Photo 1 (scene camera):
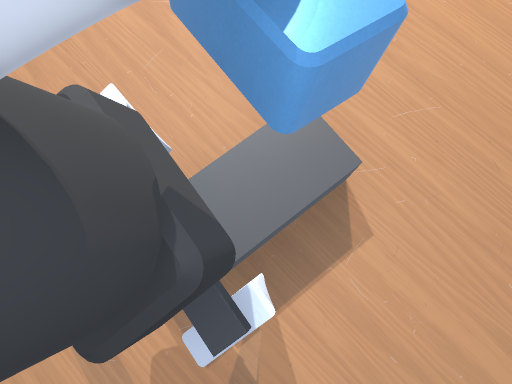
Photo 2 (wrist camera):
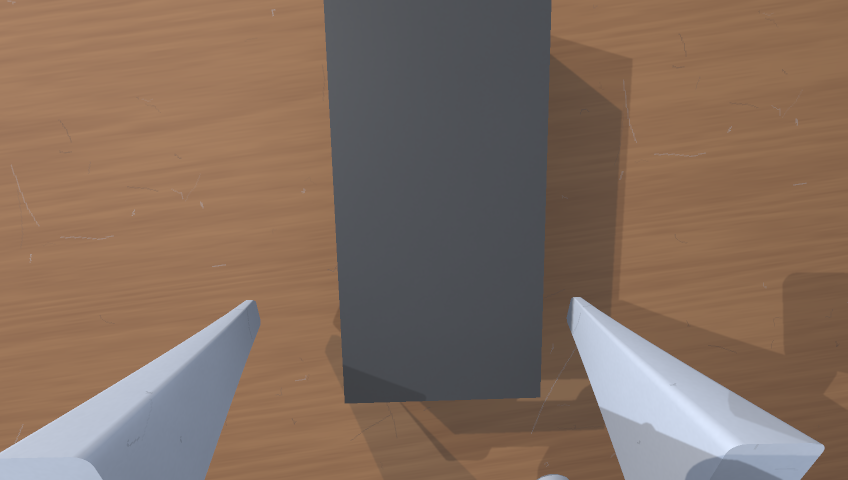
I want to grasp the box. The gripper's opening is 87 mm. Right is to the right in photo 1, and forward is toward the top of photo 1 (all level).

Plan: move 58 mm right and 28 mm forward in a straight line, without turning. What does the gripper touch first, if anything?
Nothing
